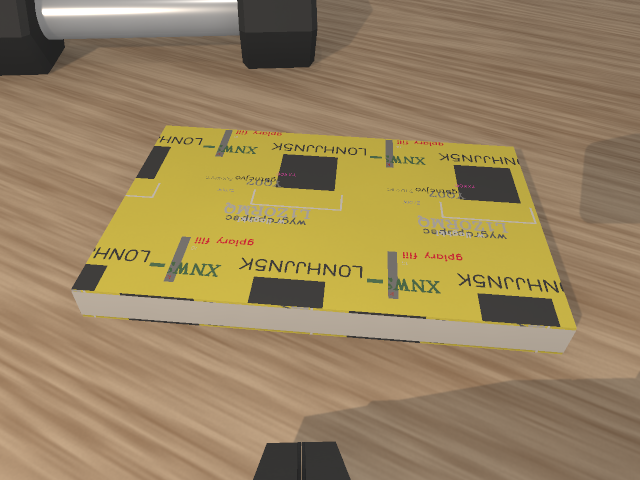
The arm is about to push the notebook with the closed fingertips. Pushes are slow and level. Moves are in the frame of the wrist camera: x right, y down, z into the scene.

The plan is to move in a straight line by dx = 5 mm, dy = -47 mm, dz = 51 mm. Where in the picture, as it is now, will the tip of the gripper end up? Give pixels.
[323, 254]

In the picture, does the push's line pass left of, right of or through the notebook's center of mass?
Through it

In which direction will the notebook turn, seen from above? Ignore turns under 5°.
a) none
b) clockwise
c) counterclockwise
a

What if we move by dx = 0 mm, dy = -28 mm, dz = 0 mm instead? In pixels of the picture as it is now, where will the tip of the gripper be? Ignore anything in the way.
[301, 339]
